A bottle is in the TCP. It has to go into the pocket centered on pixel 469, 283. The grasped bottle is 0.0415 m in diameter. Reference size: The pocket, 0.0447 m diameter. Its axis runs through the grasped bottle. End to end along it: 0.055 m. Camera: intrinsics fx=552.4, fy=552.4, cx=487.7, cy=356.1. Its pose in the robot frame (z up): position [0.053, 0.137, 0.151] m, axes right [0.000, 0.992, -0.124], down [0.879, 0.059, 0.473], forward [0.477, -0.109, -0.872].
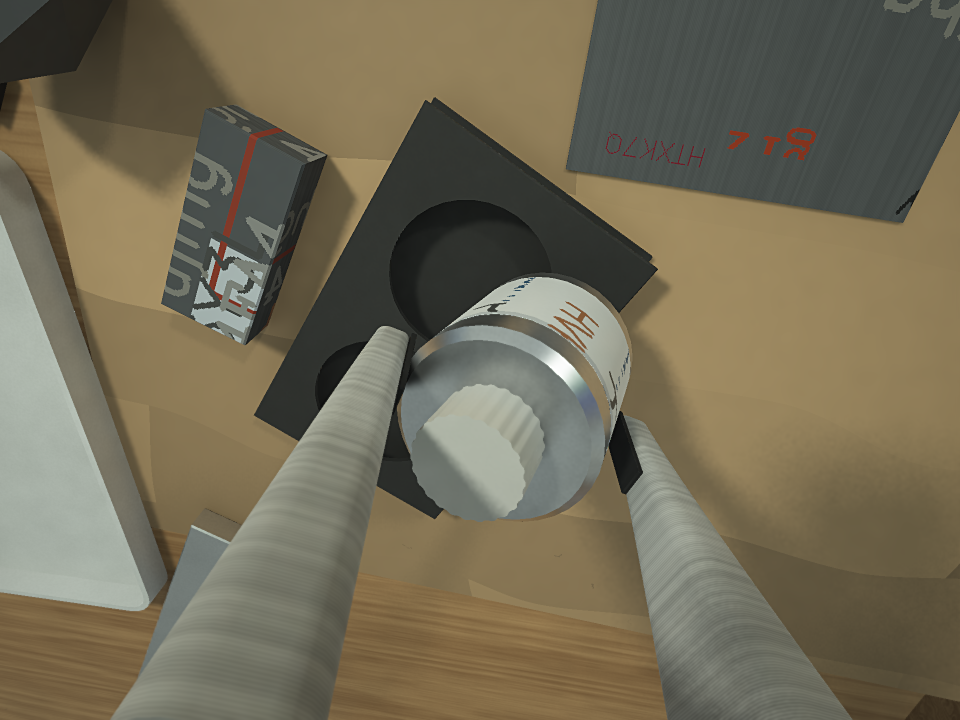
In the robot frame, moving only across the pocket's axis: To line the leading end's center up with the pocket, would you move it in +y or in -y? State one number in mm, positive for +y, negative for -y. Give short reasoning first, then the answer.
Move right ≈ -24.3 mm, along [0.18, 0.98, 0.00]
Move away from the camera ≈ -7.3 mm, along [0.98, -0.18, 0.00]
y: -24.3 × 0.98 + -7.3 × -0.18 = -22.5 mm
Answer: -22.5
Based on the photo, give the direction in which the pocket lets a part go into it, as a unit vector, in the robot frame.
[0.00, 0.00, -1.00]
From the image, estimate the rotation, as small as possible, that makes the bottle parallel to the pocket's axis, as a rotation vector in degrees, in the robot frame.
[-13, 5, 0]
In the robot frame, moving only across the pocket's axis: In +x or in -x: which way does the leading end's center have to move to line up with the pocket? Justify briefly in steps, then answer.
Move right ≈ -24.3 mm, along [0.18, 0.98, 0.00]
Move away from the camera ≈ -7.3 mm, along [0.98, -0.18, 0.00]
x: -24.3 × 0.18 + -7.3 × 0.98 = -11.5 mm
Answer: -x
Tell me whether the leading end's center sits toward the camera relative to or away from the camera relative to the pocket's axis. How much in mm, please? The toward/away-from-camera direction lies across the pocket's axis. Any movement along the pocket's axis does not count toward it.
Away, 7.3 mm
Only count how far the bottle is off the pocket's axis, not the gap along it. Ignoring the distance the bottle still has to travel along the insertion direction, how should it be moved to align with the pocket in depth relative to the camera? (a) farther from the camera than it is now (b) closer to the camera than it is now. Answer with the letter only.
b
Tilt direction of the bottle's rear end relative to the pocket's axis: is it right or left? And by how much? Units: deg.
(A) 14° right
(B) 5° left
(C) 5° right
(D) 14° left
D
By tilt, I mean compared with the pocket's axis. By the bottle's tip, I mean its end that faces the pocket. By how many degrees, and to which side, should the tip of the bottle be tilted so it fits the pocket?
14° to the left
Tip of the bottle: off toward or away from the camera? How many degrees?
Away, 3°
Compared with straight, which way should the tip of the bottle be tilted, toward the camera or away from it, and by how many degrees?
Toward the camera, 3°
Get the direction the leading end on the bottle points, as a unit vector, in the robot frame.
[0.09, 0.23, -0.97]
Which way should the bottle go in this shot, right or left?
It should go left.
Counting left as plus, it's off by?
-24.3 mm
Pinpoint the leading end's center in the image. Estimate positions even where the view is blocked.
x=549, y=351
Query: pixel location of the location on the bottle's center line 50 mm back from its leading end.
x=477, y=453
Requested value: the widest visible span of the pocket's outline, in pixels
165 px
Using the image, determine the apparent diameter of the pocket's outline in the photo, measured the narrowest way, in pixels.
153 px
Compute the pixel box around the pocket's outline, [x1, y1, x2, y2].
[389, 199, 552, 355]
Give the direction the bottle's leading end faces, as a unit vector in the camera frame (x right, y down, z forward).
[0.35, -0.37, 0.86]
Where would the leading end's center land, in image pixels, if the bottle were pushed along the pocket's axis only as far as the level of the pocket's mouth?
x=550, y=326
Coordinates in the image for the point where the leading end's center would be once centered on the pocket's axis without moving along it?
x=460, y=304
